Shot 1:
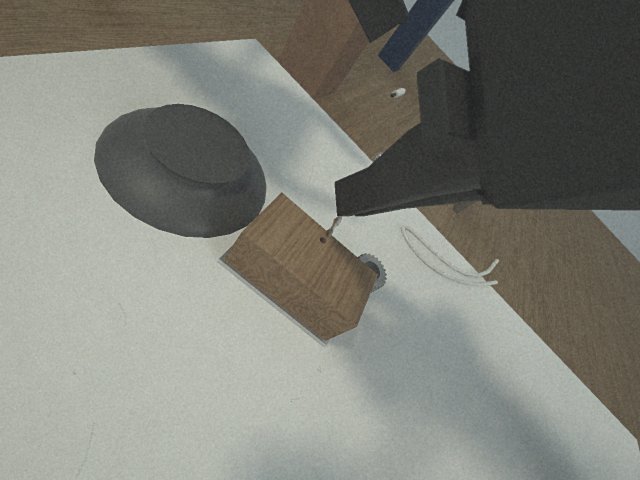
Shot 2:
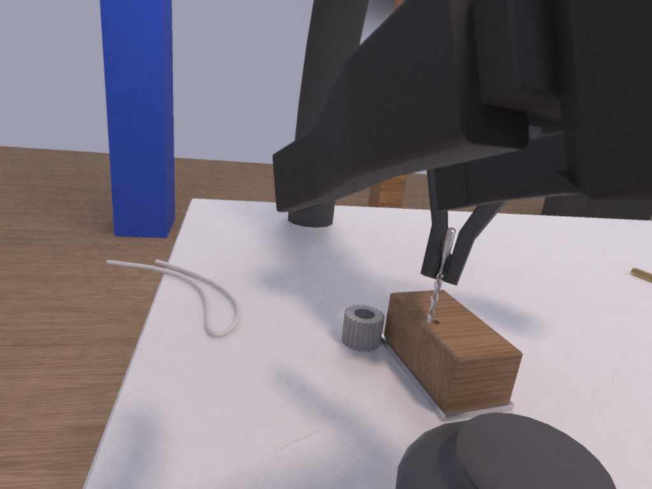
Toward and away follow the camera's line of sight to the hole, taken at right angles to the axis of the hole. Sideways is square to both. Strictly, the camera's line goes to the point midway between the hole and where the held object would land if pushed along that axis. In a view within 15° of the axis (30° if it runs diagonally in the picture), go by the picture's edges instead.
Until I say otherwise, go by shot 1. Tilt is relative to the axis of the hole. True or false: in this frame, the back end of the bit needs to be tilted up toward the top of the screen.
False
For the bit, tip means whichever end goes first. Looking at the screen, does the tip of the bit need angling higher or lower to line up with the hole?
Higher
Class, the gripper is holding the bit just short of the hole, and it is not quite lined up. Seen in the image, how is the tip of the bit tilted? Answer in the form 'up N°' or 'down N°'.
down 10°
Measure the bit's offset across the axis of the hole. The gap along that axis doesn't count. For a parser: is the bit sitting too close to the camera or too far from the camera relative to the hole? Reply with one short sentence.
It is too far from the camera.
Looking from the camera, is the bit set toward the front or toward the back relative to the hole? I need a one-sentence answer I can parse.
It is set toward the back.
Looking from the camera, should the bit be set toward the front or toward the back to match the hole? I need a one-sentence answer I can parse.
It should be set toward the front.
